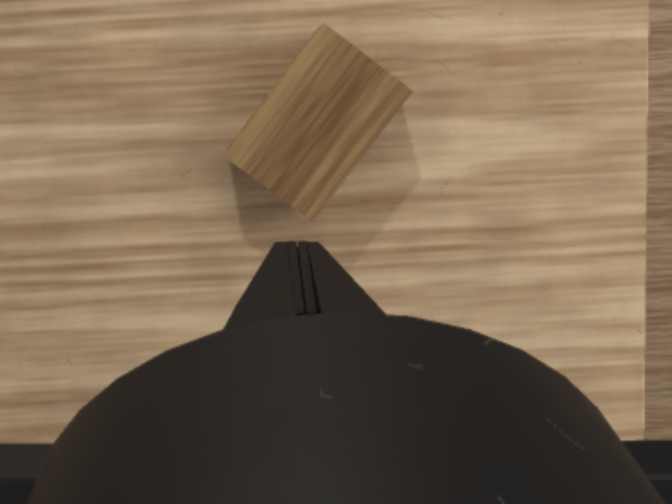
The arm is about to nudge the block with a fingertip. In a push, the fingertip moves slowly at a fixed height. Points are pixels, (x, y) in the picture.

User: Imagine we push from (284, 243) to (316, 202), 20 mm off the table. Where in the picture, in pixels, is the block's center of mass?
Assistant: (315, 121)

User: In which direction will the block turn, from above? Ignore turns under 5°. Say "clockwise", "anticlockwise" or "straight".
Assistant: anticlockwise
